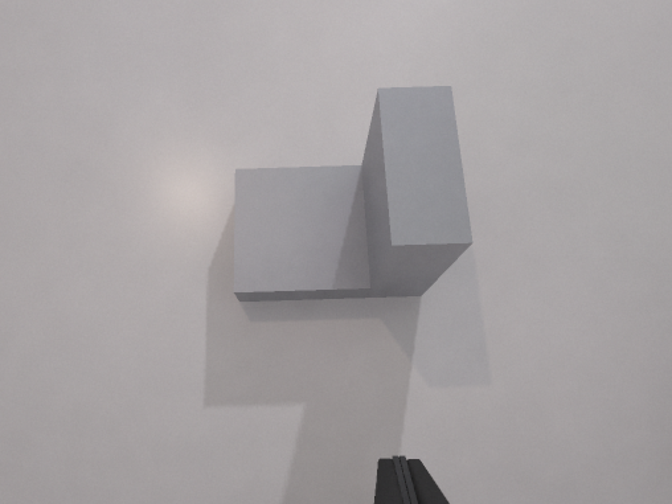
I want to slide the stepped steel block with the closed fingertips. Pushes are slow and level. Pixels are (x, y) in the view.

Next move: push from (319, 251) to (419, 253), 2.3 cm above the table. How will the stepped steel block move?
It slides, and turns counterclockwise by about 35° (seen from above).
